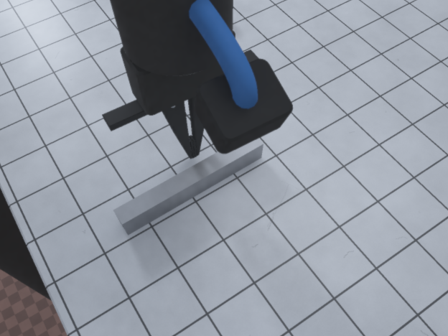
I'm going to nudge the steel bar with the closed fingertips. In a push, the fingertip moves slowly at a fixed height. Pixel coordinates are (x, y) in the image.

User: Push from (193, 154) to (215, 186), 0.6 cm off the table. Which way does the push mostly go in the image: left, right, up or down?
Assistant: down

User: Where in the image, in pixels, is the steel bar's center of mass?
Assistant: (192, 182)

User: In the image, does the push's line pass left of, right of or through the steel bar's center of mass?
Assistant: Right of it

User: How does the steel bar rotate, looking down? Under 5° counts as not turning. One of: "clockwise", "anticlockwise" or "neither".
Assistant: clockwise
